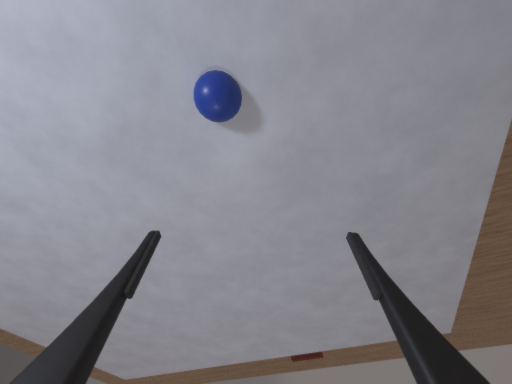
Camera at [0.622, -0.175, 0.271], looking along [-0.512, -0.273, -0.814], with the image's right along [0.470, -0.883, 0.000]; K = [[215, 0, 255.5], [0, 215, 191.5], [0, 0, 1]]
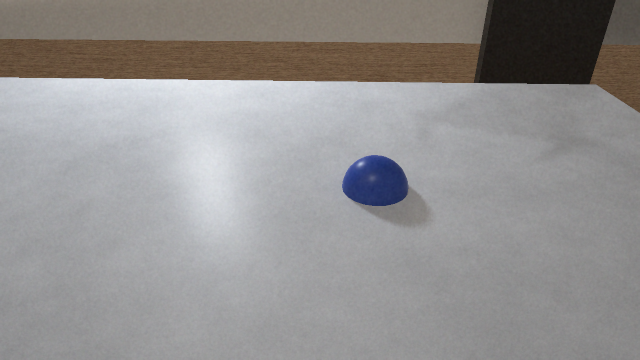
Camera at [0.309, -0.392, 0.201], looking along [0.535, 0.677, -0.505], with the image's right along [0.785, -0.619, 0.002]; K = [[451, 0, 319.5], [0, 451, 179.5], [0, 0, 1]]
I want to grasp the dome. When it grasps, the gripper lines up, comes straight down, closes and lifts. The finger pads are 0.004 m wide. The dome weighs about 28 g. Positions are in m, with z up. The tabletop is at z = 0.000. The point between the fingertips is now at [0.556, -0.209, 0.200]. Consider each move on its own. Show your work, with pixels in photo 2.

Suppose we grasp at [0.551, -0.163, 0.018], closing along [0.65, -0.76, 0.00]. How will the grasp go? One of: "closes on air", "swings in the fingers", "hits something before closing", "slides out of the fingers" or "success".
Open fingertips: [325, 165] and [430, 174]
Their height above the table: 0.018 m
Way in: clear.
The fingers overlap it by 0.010 m from their tips.
They meet a corner or a slope.
That's too steep for friction to hold.
Answer: slides out of the fingers

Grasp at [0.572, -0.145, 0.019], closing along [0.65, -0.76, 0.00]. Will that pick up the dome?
Open fingertips: [331, 149] and [429, 158]
Their height above the table: 0.019 m
Way in: clear.
Between the pads: nothing. They close 0.005 m to the side of it.
Answer: No
